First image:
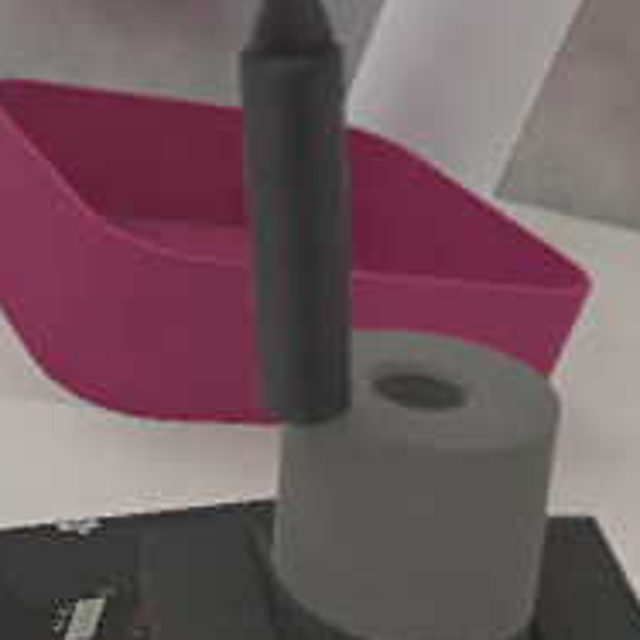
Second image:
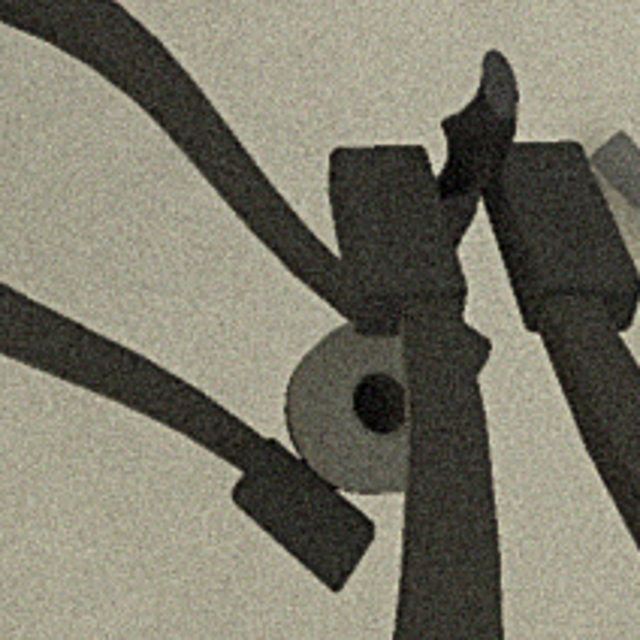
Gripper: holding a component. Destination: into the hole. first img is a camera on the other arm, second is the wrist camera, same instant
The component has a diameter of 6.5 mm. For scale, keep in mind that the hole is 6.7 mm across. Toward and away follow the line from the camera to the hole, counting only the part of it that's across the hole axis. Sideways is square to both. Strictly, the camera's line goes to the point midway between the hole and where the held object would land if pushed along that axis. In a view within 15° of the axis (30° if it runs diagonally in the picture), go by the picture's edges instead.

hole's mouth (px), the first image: (419, 384)
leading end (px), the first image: (304, 405)
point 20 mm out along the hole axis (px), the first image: (446, 128)
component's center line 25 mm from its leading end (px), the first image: (291, 82)
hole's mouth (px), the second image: (381, 402)
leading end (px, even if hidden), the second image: (393, 309)
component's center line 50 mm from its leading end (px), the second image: (473, 140)
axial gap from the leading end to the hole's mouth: 0.7 mm
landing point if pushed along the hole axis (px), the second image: (392, 310)
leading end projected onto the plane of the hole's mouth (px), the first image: (304, 414)
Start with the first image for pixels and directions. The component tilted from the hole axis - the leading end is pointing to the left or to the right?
right
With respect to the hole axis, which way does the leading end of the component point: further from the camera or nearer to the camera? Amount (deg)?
further, 8 degrees
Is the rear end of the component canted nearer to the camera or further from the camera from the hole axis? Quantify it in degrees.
nearer, 8 degrees
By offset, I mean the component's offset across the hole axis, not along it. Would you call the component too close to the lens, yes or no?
Yes
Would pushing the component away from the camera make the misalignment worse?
No
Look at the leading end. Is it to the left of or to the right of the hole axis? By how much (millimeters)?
left, 7.7 mm
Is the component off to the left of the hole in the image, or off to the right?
It's off to the left.
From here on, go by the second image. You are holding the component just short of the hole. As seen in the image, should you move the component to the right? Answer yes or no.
No
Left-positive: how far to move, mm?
2.5 mm
